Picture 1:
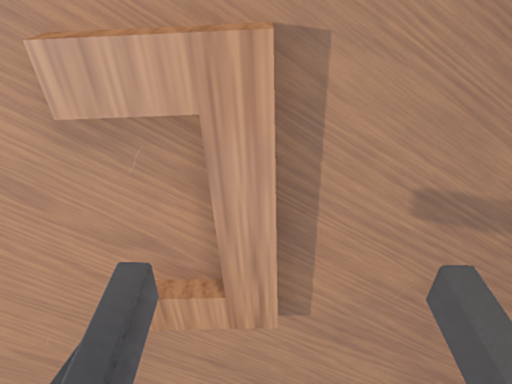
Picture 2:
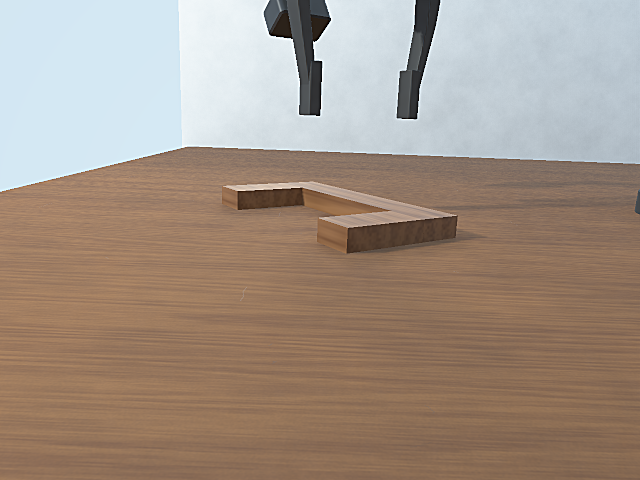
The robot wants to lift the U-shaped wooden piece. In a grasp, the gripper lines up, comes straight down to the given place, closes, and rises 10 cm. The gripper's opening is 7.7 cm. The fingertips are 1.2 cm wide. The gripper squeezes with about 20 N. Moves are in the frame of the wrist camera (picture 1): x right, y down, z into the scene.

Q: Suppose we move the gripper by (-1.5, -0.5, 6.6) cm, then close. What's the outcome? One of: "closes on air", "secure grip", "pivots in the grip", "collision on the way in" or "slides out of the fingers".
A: secure grip

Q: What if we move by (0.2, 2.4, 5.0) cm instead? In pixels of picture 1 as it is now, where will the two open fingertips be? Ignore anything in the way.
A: (194, 305) and (375, 307)

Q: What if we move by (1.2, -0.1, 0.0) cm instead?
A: (197, 277) and (473, 280)

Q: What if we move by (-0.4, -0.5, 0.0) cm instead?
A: (141, 261) and (416, 264)

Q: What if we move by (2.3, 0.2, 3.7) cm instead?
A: (243, 260) and (442, 262)
